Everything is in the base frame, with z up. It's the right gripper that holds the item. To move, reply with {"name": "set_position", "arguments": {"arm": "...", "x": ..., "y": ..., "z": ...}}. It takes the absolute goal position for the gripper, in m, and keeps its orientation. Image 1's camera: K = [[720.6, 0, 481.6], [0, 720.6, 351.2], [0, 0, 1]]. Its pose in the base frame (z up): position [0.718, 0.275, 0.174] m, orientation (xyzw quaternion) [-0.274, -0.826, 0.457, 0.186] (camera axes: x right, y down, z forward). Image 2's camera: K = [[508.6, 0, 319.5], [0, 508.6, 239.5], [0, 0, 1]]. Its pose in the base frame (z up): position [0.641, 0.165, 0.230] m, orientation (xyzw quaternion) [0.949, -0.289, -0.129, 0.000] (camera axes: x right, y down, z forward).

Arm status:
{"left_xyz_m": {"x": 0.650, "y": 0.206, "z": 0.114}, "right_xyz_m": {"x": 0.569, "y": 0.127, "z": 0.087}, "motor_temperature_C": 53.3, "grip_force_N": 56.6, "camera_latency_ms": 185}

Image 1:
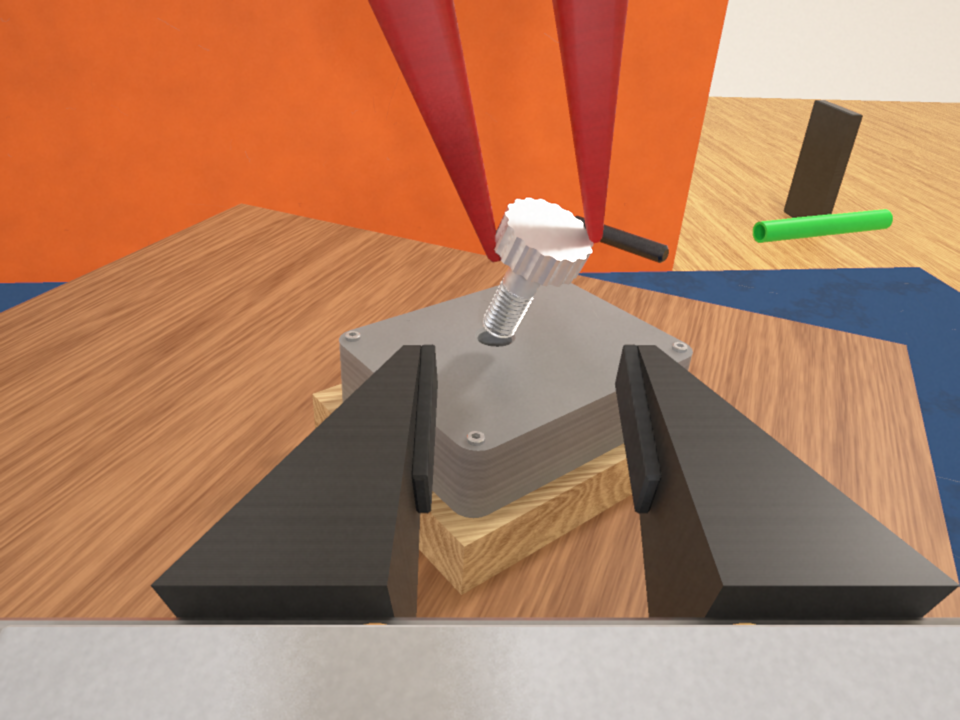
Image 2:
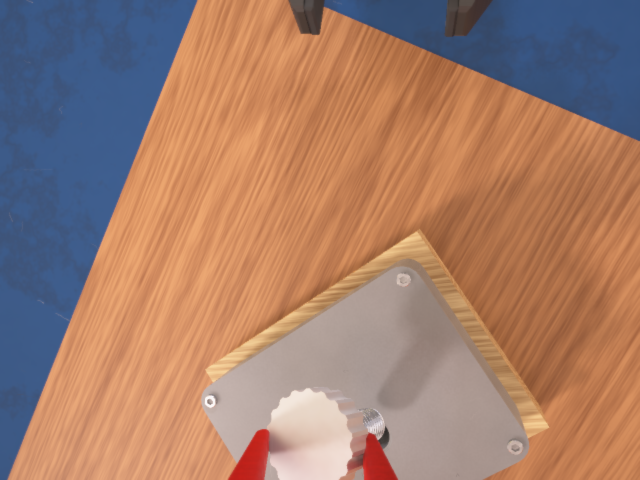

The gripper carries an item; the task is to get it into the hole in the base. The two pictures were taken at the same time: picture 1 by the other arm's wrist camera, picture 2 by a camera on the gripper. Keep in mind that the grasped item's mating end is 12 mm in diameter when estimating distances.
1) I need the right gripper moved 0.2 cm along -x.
{"name": "set_position", "arguments": {"arm": "right", "x": 0.567, "y": 0.127, "z": 0.087}}
